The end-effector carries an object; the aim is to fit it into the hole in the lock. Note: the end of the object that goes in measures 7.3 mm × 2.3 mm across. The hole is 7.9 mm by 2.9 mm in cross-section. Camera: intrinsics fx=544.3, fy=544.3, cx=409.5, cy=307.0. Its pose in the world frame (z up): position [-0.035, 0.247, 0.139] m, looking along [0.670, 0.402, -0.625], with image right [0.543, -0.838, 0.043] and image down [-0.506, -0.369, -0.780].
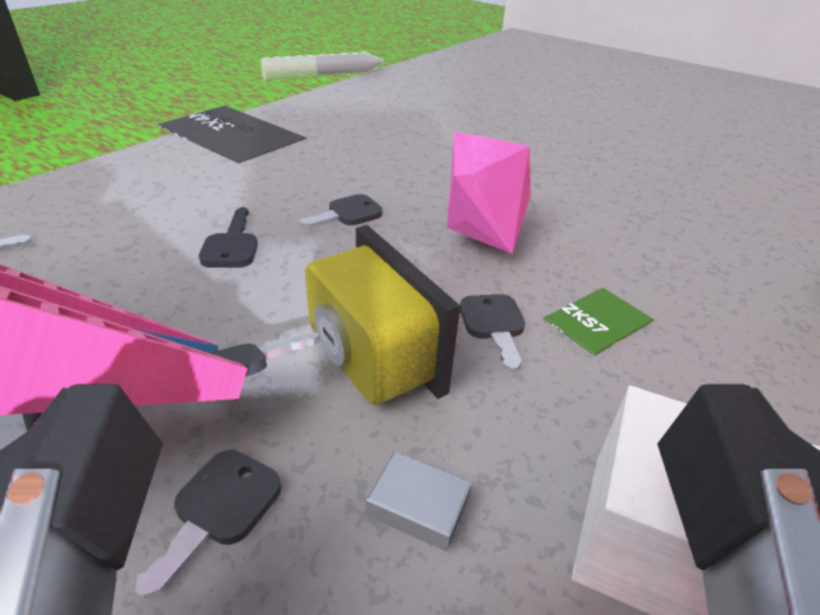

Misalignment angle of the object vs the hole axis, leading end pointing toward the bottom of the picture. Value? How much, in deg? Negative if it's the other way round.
4

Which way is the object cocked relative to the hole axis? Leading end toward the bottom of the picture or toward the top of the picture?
Down

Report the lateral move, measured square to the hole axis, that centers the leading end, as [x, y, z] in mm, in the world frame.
[0.0, 0.1, -1.2]

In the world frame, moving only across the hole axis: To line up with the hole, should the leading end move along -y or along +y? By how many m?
+y, 0.0001 m

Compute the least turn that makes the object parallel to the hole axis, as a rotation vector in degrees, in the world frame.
[-1, -2, 4]

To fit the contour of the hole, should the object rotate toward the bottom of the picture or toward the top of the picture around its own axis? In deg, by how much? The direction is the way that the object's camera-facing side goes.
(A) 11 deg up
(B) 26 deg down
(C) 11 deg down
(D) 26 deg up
B

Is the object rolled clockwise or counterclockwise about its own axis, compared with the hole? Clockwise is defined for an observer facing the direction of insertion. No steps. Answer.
Counterclockwise

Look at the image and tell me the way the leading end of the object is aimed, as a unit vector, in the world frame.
[0.89, -0.46, -0.03]
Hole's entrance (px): [328, 336]
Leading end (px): [319, 337]
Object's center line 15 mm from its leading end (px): [273, 350]
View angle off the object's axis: 75 deg
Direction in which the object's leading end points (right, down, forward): [0.87, -0.25, 0.43]
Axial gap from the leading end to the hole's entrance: 0.0034 m
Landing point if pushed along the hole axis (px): [328, 333]
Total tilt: 5 deg
